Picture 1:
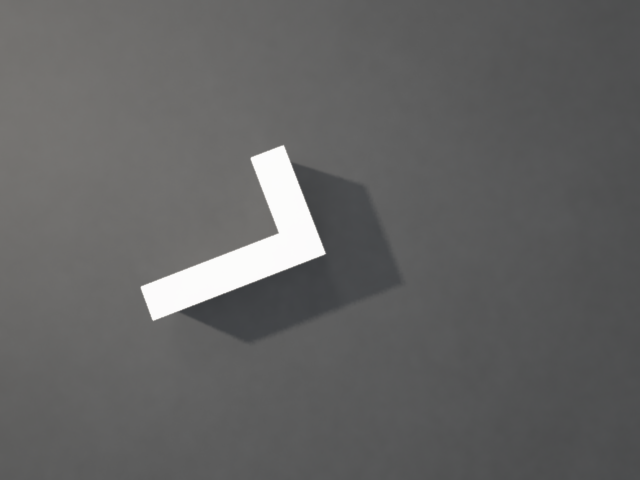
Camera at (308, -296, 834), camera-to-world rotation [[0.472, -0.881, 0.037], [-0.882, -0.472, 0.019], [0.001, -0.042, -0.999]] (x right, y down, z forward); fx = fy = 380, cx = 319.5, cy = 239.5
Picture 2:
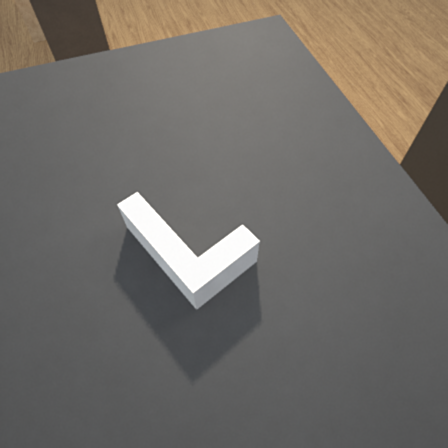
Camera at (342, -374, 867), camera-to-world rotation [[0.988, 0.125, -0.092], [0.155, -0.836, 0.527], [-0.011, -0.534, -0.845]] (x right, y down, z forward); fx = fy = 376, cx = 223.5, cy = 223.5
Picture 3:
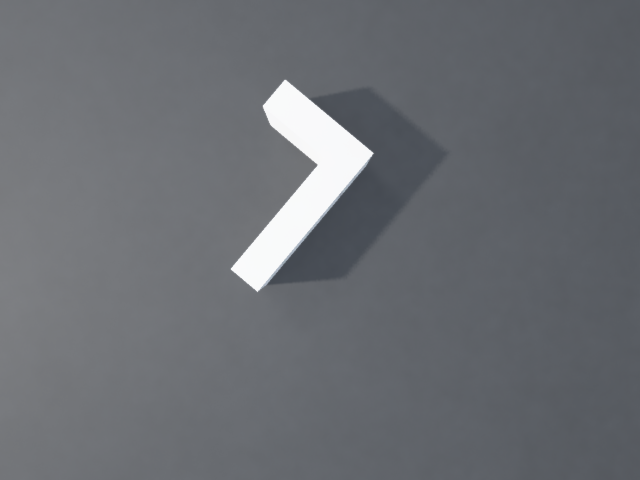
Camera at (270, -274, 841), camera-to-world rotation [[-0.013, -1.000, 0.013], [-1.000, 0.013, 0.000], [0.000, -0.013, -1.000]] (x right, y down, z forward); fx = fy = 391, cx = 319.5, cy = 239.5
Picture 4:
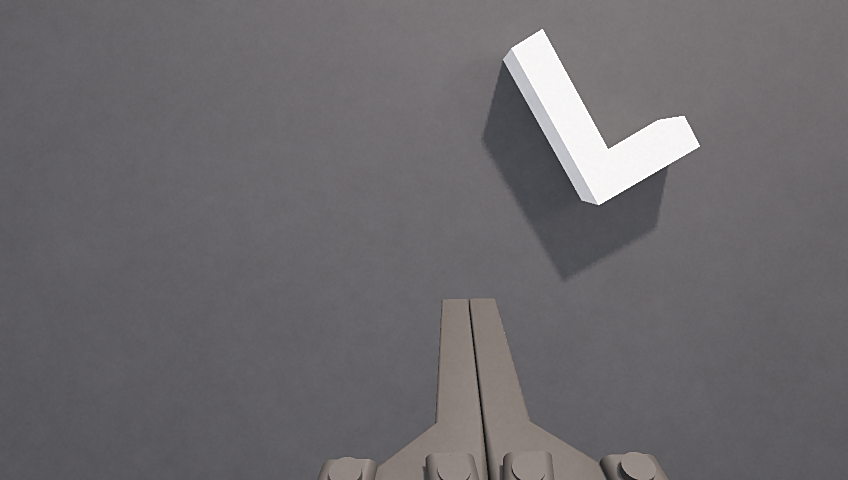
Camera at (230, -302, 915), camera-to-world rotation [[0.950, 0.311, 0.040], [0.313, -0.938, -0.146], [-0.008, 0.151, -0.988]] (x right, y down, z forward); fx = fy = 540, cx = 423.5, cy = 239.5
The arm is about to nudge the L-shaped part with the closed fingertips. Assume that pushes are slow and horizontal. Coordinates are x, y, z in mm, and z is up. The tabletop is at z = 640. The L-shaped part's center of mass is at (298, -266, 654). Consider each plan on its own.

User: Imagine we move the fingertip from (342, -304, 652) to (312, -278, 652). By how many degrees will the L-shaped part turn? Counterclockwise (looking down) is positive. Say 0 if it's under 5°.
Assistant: 0

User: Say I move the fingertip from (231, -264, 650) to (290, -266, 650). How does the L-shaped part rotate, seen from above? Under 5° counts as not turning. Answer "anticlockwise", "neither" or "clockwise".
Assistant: clockwise

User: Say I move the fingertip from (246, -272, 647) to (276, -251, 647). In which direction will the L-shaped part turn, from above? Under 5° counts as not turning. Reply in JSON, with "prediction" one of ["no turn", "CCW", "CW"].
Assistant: {"prediction": "CW"}

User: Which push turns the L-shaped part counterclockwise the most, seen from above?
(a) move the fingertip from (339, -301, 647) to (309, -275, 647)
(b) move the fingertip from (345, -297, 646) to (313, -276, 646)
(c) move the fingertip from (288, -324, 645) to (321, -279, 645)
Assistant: (c)

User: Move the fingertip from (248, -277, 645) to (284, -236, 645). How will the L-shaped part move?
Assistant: It slides, and turns clockwise by about 40° (seen from above).

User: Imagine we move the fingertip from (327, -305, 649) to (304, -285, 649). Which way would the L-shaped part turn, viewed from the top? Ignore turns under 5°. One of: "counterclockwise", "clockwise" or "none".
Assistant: clockwise
